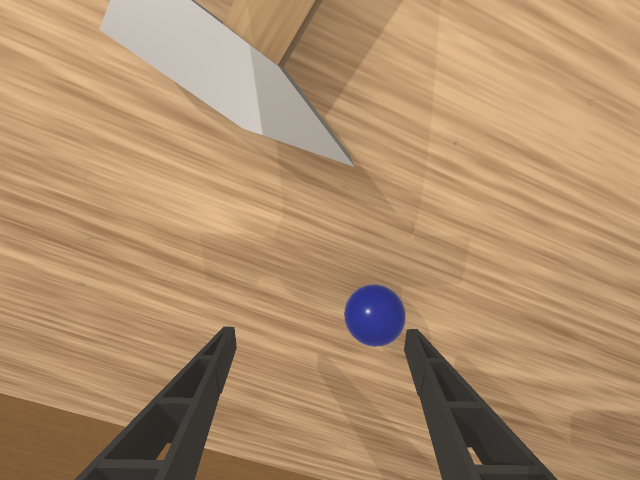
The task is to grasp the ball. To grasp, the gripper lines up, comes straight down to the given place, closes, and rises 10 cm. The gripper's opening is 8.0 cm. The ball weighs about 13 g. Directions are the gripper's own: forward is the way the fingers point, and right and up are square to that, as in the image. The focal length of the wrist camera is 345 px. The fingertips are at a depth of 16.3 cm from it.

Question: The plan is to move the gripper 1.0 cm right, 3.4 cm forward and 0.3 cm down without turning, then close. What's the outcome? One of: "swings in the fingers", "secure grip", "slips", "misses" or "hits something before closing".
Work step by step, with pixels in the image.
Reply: Open fingertips: [268, 302] and [409, 304]
Their height above the table: 1.4 cm
Way in: clear.
The fingers overlap it by 2.1 cm from their tips.
Width at the pads: 3.3 cm
Once gripped, the pads press on it head-on.
Weight: about 13 g
Center of mass: [374, 315], 0.5 cm horizontally from the middle of where it's gripped
The pads can hold that.
Answer: secure grip

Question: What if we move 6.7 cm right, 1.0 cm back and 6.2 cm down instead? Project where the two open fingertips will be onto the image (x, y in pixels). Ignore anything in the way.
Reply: [371, 448] and [526, 450]

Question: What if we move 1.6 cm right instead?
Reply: [269, 337] and [438, 340]
